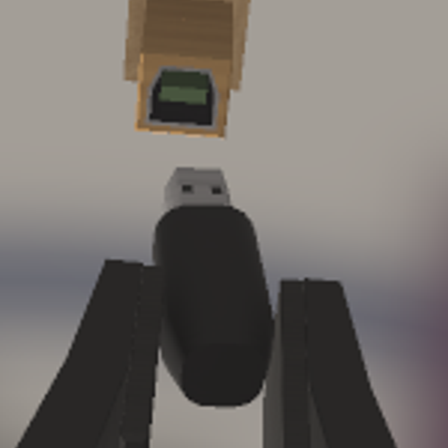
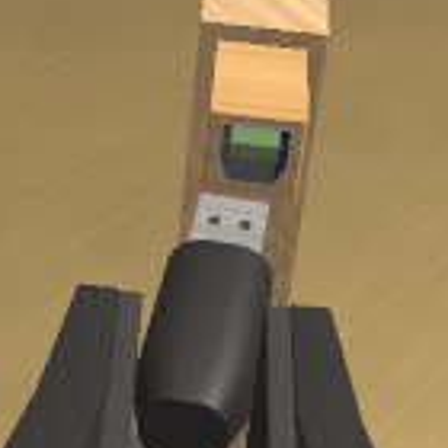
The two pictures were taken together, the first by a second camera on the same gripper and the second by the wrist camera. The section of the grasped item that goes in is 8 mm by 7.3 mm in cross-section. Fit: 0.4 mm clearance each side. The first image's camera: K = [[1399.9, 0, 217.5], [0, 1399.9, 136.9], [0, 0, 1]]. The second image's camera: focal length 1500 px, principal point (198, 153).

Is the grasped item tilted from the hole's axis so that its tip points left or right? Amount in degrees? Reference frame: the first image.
left, 5 deg
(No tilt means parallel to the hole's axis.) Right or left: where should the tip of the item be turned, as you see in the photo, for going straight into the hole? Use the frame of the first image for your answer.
right
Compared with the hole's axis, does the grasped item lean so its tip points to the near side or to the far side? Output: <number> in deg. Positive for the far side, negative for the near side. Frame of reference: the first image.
1
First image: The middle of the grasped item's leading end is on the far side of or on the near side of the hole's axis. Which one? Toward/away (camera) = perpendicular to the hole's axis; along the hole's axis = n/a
far side
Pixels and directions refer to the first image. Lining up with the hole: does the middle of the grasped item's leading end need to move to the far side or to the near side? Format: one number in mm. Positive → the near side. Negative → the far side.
3
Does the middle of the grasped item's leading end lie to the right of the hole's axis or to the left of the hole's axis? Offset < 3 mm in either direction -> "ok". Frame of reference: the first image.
ok
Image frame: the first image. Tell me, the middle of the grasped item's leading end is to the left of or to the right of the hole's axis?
right
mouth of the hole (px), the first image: (183, 97)
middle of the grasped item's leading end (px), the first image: (196, 192)
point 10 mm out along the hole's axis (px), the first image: (181, 130)
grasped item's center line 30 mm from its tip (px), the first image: (216, 329)
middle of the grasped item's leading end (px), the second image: (232, 223)
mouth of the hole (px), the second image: (254, 155)
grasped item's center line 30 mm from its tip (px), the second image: (195, 380)
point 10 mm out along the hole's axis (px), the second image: (252, 193)
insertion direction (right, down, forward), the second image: [0.06, -0.47, 0.88]
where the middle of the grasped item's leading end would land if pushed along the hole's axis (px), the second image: (238, 137)
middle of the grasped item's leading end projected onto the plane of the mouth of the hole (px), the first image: (198, 114)
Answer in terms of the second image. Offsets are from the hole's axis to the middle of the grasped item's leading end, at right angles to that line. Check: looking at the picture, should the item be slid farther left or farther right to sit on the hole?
Farther right
